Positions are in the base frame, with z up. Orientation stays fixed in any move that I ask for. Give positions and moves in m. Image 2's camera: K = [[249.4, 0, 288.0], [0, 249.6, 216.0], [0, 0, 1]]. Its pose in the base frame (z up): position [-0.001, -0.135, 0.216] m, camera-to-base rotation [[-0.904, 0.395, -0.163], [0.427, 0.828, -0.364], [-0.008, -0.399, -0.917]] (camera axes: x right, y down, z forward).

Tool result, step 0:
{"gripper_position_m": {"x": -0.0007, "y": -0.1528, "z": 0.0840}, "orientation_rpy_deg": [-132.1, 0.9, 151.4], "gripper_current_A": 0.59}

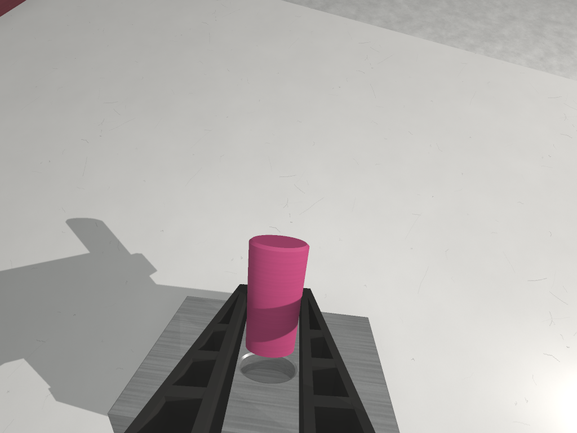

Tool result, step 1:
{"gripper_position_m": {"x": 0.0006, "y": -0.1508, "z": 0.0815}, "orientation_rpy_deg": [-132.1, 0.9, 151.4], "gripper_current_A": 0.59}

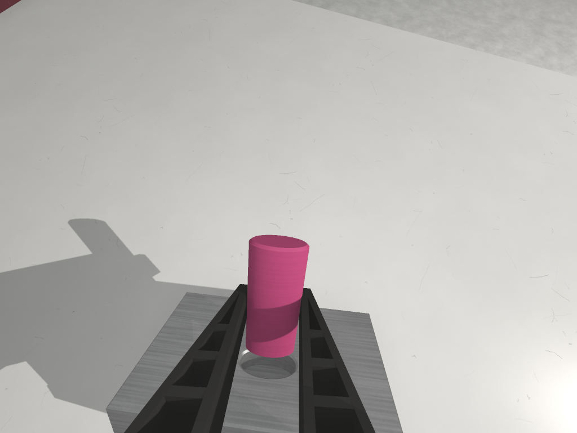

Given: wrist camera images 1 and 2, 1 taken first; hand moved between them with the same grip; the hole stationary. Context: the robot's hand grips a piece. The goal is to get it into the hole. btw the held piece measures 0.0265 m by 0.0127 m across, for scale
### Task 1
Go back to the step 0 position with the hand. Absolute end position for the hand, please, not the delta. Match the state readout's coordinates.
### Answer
{"x": -0.0007, "y": -0.1528, "z": 0.0840}
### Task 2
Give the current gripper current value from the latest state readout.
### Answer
0.59 A
